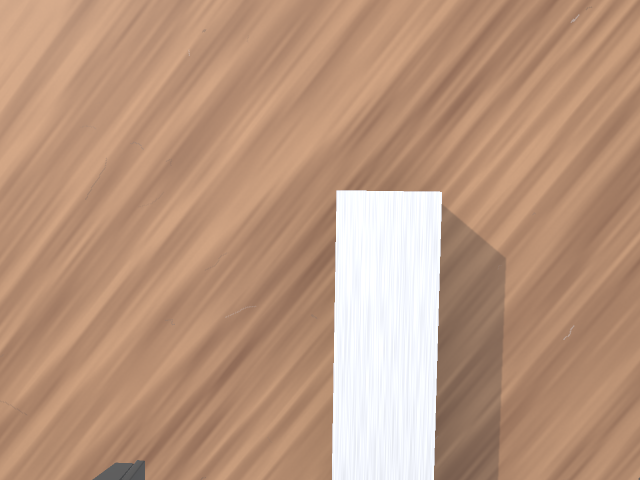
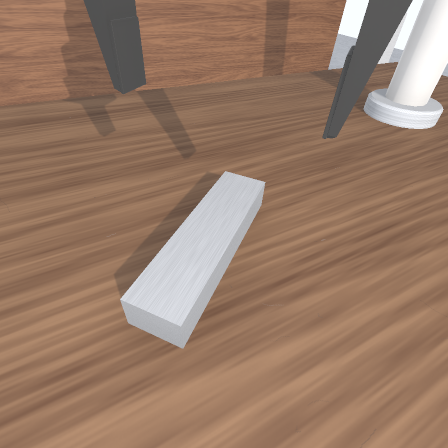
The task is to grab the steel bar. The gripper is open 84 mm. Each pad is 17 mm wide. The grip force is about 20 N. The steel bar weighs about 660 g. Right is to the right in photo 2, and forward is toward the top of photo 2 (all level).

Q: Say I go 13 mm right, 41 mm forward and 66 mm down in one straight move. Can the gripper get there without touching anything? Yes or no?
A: Yes
